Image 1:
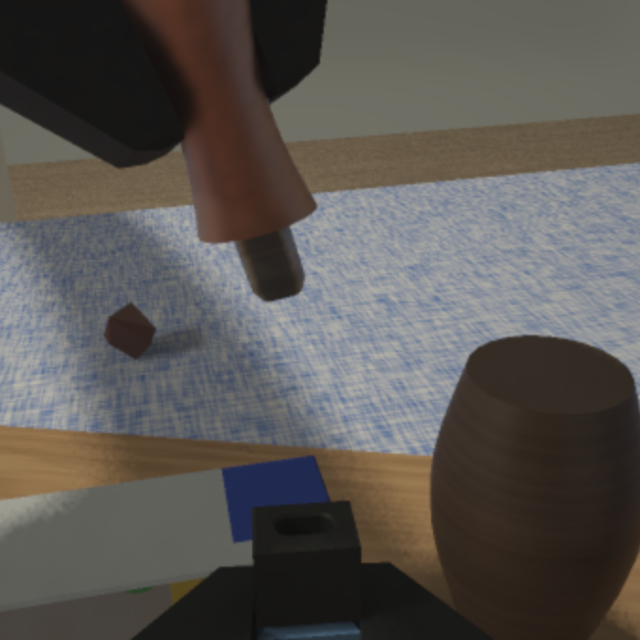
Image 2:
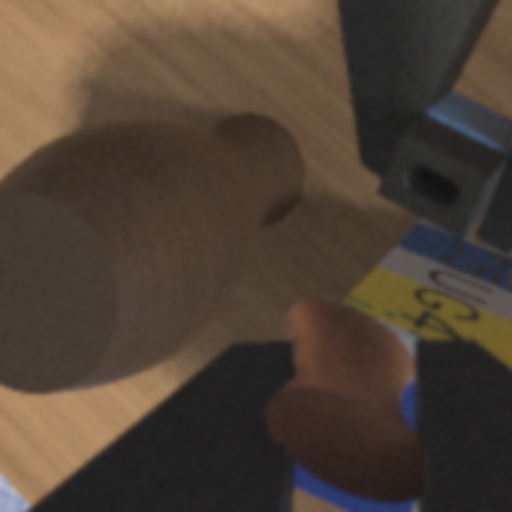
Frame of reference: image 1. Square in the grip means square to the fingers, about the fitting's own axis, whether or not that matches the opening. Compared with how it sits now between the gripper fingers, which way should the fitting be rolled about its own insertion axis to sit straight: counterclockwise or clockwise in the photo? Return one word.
counterclockwise
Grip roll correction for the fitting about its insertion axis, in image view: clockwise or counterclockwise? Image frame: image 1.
counterclockwise
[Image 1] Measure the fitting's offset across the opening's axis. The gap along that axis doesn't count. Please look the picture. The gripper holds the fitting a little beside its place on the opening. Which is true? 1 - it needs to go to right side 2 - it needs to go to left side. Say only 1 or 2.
1
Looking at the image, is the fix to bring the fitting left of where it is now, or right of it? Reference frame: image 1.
The fix is to bring it right.
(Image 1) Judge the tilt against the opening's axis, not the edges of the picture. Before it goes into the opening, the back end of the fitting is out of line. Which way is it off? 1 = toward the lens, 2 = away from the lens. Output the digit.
1
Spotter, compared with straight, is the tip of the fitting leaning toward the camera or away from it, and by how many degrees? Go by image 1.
Away from the camera, 15.8°
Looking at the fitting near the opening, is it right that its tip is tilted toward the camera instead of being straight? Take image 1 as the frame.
No
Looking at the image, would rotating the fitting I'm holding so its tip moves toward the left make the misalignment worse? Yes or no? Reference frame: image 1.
No
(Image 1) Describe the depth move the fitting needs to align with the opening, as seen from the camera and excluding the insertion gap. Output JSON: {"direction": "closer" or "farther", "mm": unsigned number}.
{"direction": "closer", "mm": 5}
